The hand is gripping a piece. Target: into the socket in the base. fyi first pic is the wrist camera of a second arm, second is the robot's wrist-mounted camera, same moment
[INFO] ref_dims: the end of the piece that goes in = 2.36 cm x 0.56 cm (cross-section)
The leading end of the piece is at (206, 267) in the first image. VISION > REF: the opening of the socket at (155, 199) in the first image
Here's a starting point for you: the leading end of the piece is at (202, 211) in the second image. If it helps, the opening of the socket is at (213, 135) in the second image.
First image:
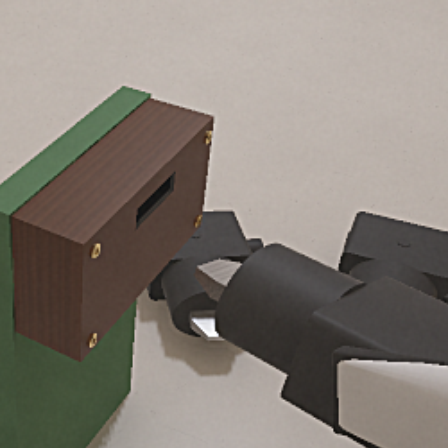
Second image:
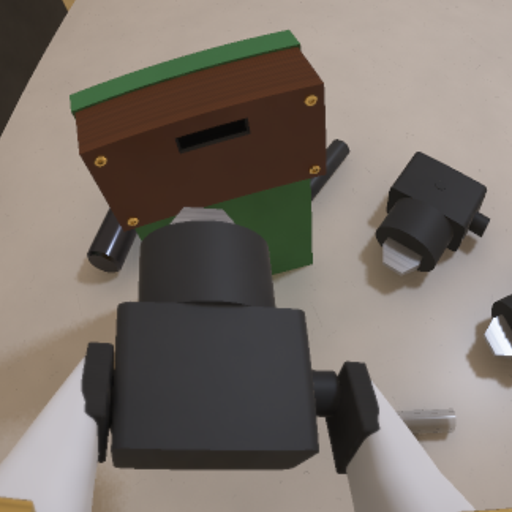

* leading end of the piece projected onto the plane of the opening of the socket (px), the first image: (137, 241)
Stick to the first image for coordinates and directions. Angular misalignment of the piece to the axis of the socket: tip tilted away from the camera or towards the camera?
away
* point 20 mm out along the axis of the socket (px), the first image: (213, 219)
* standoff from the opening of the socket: 23.9 mm
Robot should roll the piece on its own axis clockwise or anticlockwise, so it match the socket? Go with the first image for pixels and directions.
anticlockwise
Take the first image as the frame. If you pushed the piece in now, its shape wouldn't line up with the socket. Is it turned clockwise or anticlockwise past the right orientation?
It's turned clockwise past it.
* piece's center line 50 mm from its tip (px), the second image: (209, 349)
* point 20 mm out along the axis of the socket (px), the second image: (228, 174)
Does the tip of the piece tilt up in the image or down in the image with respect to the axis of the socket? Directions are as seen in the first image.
up
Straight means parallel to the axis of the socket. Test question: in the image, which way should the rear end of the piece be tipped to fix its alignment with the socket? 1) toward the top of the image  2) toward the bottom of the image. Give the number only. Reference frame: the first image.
1
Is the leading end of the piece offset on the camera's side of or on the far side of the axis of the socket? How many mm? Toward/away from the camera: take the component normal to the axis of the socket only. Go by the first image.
camera's side, 2.9 mm
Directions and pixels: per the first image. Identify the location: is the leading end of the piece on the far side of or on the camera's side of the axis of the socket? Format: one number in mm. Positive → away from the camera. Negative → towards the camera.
-2.9
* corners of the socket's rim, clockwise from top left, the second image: (177, 139), (245, 120), (247, 132), (182, 151)
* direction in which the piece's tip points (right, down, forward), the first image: [-0.69, -0.39, 0.60]
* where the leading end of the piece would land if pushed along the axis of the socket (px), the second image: (188, 163)
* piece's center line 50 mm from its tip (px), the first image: (360, 346)
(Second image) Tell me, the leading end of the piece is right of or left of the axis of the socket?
left
